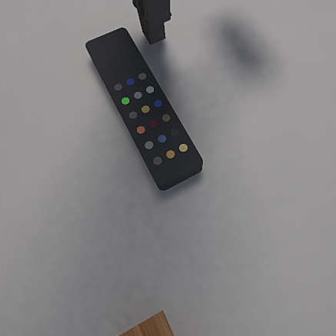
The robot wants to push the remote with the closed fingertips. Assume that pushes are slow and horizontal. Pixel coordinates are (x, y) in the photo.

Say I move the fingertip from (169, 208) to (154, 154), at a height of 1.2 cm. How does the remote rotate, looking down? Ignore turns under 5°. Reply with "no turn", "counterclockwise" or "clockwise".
no turn
